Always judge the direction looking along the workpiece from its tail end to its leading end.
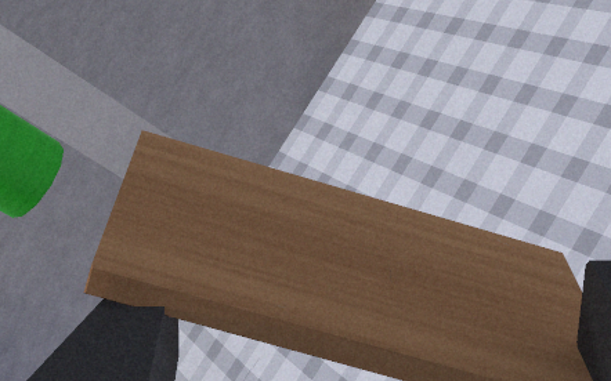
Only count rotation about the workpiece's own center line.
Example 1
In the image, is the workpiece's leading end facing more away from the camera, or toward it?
away
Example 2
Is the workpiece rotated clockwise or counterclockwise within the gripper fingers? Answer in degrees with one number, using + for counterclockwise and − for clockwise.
-17.4
